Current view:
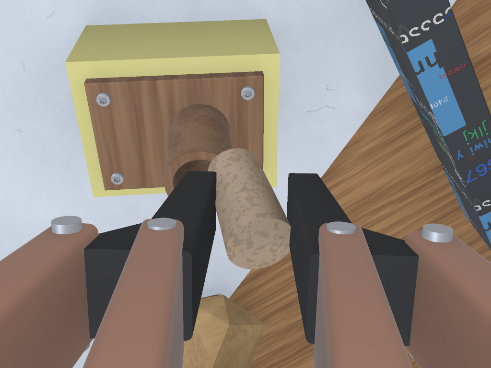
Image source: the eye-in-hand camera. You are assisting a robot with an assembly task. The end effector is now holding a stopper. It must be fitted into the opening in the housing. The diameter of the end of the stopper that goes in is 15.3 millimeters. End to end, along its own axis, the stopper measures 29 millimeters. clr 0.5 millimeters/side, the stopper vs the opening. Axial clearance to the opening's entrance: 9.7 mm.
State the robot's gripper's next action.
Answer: Swing the stopper's back end 9 degrees left and 6 degrees toward the camera, pivoting on its tip. Move the stopper 9.6 mm left and 9.9 mm away from the camera. Then guide it straight in.

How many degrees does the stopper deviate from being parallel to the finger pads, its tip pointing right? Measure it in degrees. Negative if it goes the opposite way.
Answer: -15

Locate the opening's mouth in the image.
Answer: [200, 183]

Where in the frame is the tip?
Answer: [233, 169]

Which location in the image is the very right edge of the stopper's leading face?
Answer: [258, 165]

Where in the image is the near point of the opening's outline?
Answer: [198, 159]

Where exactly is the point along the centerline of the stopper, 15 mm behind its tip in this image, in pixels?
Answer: [246, 205]

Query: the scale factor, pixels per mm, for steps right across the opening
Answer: 3.4

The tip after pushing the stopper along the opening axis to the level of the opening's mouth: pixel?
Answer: [231, 152]
